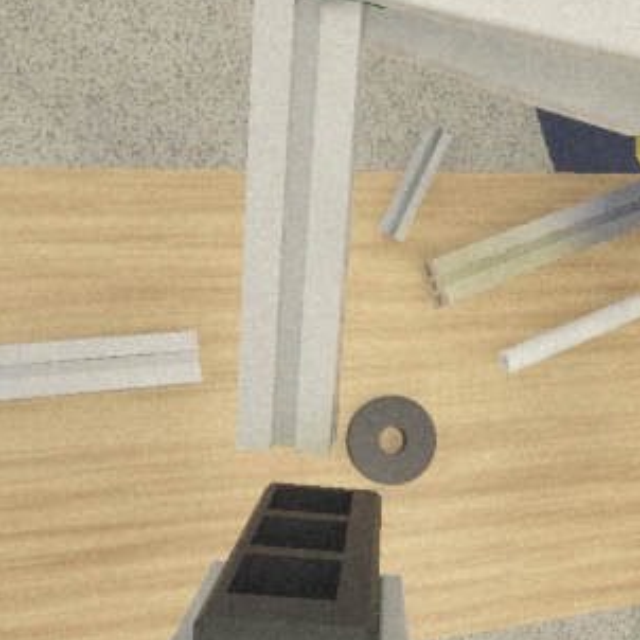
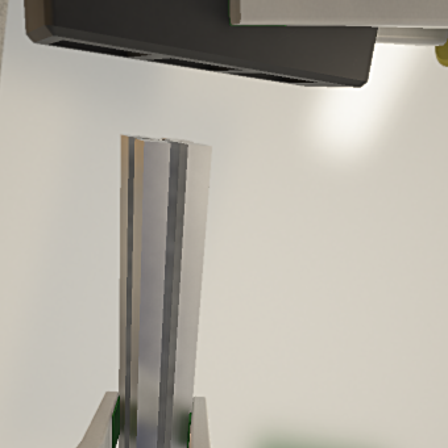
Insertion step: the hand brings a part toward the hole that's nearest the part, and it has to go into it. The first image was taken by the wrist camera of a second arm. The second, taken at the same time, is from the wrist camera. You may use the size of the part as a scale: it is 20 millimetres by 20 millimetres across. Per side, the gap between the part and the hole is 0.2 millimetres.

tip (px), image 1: (289, 441)
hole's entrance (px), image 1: (301, 532)
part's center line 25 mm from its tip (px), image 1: (295, 331)
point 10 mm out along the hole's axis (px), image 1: (304, 491)
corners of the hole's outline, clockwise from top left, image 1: (263, 514), (348, 521), (343, 552), (249, 544)
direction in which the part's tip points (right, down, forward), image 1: [-0.11, 0.96, 0.26]
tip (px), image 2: (165, 140)
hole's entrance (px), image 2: (192, 65)
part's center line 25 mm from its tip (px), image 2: (162, 226)
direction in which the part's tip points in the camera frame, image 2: [0.11, -0.91, -0.40]
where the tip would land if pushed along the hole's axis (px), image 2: (168, 62)
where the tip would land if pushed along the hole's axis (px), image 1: (284, 523)
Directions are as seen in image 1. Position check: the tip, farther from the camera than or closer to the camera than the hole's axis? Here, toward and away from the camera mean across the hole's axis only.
farther
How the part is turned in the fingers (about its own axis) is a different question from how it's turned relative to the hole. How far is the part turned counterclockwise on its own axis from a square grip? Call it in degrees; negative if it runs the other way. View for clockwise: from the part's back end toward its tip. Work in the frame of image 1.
-27
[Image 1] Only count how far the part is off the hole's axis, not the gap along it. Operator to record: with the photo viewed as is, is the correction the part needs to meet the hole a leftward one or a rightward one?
Rightward
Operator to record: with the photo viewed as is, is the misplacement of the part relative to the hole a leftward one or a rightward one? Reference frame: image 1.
Leftward
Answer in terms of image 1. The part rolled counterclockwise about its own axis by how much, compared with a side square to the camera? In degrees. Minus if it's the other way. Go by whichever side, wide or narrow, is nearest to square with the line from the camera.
-7
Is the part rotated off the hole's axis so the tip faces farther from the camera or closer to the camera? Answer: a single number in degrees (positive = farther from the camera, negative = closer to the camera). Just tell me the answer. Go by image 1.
0
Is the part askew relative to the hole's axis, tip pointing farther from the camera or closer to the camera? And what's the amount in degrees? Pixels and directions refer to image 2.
0°
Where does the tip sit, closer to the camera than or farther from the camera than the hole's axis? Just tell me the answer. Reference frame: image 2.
farther
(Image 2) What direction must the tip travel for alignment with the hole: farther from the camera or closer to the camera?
closer
